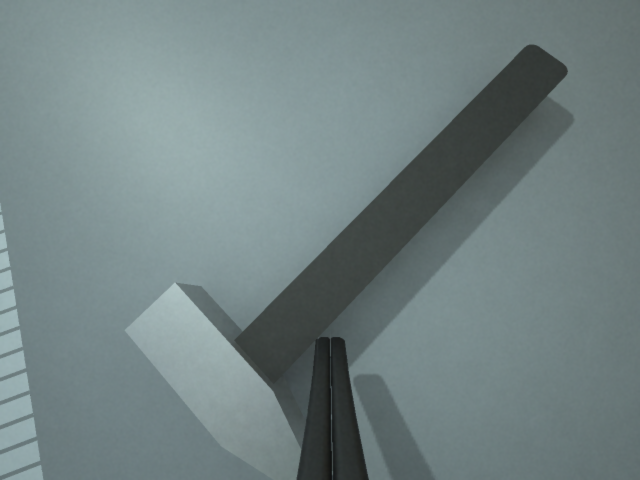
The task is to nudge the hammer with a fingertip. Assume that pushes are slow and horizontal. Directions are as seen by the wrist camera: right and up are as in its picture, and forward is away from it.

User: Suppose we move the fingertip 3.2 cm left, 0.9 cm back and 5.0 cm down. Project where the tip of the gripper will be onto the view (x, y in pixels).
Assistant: [250, 475]

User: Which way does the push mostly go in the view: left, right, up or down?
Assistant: down

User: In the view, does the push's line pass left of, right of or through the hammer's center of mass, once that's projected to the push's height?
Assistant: Right of it

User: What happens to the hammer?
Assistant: It slides, and turns clockwise by about 30° (seen from above).
